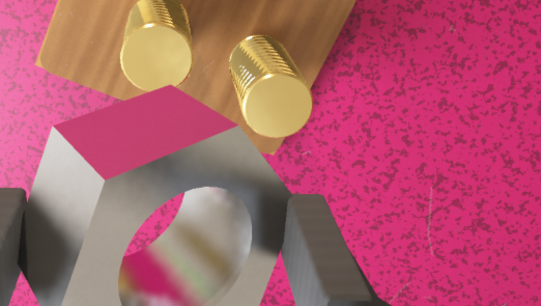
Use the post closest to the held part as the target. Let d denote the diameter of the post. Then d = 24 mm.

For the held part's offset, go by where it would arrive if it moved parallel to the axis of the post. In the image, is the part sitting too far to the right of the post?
No

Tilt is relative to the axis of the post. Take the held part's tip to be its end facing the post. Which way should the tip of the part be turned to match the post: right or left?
Right

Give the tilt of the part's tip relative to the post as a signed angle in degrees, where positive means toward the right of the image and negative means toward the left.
-30°
